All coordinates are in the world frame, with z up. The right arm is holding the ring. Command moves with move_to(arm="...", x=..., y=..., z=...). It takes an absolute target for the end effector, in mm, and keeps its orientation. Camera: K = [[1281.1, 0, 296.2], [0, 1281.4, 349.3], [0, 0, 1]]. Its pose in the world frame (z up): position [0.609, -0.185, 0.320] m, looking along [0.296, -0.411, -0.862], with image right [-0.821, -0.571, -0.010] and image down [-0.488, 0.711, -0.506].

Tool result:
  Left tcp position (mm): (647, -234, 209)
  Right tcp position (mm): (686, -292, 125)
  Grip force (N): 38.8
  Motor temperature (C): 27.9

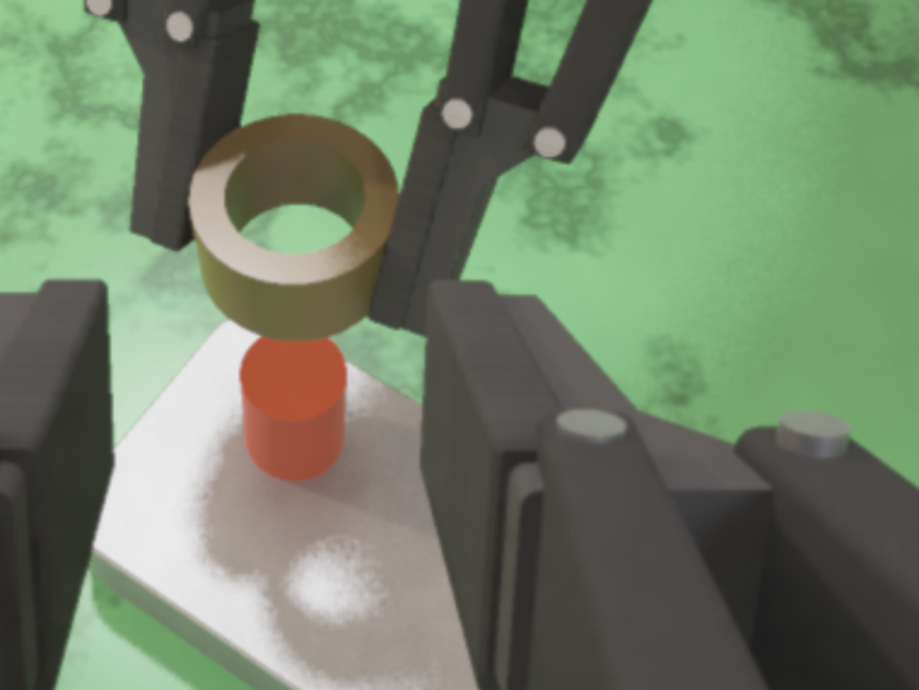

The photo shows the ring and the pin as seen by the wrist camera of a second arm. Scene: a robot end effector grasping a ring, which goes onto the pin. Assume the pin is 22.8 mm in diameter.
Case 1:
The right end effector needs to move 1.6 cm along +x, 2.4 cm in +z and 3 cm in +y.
move_to(arm="right", x=702, y=-262, z=149)

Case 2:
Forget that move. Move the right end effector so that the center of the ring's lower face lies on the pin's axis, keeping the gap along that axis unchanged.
move_to(arm="right", x=686, y=-289, z=125)

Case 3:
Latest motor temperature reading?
27.9 C
